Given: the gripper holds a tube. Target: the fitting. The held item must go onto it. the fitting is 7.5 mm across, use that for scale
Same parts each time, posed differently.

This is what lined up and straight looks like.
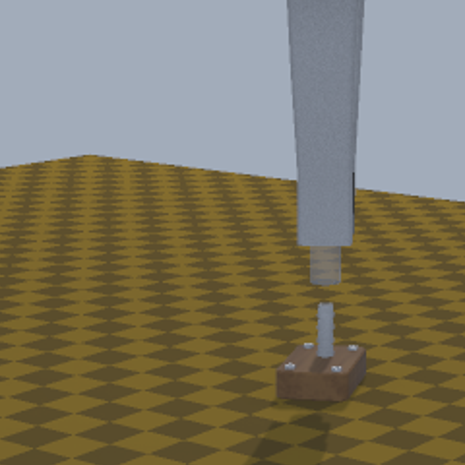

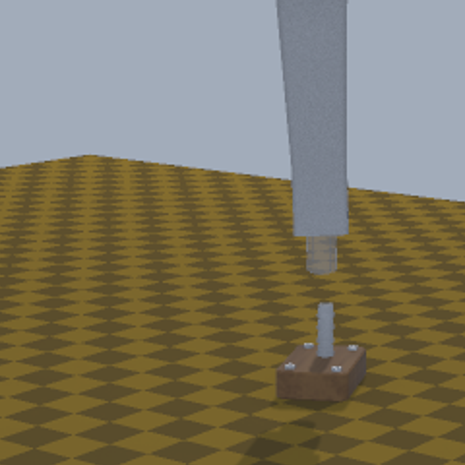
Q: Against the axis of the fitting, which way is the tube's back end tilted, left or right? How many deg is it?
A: left, 1 deg
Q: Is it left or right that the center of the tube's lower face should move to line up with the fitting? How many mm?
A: right, 2 mm
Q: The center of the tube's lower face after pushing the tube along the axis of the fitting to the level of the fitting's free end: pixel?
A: (321, 304)
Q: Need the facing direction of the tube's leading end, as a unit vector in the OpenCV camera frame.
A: [-0.02, 0.95, 0.31]

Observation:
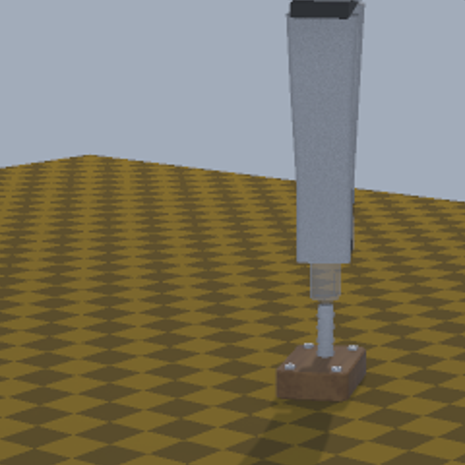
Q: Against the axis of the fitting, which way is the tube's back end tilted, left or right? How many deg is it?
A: 0 deg
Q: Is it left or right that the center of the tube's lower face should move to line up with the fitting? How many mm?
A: 0 mm
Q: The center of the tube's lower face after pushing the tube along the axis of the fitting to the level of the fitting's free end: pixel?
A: (324, 302)
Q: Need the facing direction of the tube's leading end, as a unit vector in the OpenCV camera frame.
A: [-0.03, 0.99, 0.16]

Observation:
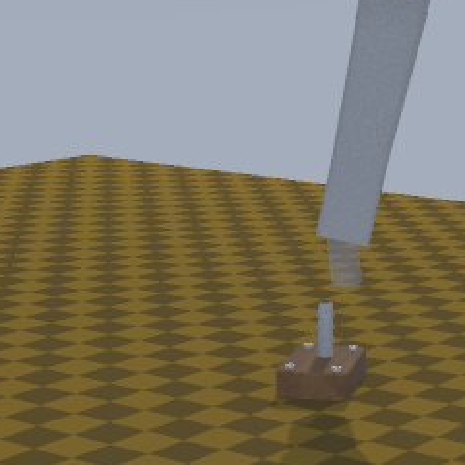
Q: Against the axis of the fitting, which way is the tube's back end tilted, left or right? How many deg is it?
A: left, 6 deg
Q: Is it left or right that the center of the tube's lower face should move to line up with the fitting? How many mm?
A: left, 9 mm
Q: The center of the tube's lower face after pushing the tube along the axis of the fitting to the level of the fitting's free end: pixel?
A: (346, 304)
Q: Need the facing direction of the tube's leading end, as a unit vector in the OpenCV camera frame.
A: [0.07, 0.95, 0.30]

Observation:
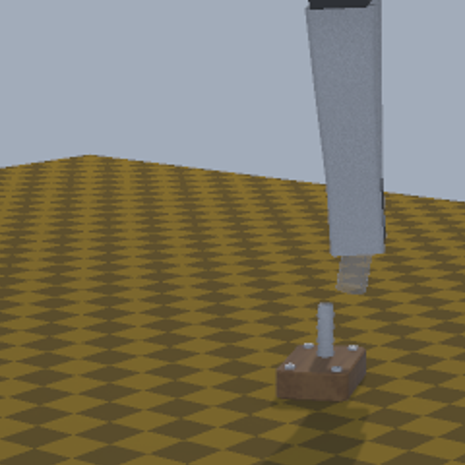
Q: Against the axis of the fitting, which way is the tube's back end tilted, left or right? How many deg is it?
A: right, 9 deg
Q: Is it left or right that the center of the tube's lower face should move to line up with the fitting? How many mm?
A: left, 11 mm
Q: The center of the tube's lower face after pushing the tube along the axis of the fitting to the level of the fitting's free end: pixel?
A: (350, 306)
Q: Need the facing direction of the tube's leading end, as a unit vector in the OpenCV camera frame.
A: [-0.13, 0.93, -0.35]

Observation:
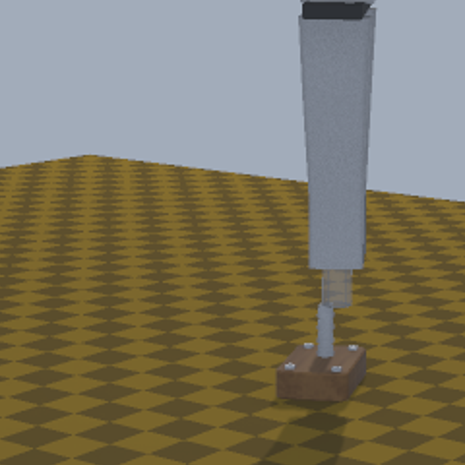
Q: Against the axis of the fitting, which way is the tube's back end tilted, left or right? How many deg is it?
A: 0 deg
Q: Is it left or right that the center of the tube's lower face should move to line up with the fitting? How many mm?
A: left, 5 mm
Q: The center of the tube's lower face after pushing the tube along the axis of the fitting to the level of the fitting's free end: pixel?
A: (336, 306)
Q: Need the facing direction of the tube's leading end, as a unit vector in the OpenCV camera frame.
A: [-0.02, 0.99, 0.14]

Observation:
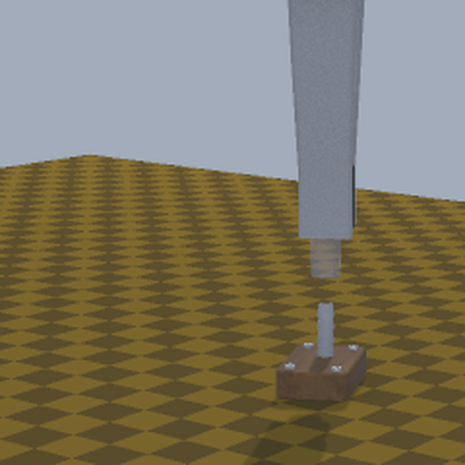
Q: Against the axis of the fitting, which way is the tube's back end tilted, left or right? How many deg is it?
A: right, 1 deg
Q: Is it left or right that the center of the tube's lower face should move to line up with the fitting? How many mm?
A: 0 mm
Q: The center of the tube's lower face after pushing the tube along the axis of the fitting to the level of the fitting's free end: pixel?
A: (325, 303)
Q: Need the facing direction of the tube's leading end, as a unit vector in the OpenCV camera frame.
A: [-0.03, 1.00, 0.07]

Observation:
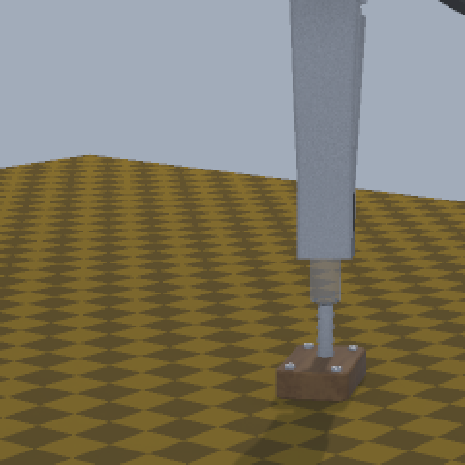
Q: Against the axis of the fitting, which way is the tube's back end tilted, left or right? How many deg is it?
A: 0 deg
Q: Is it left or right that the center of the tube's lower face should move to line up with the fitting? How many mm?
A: 0 mm
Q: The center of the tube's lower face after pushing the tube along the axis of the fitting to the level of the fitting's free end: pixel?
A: (325, 304)
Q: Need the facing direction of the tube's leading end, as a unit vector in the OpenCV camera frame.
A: [-0.02, 0.99, 0.14]
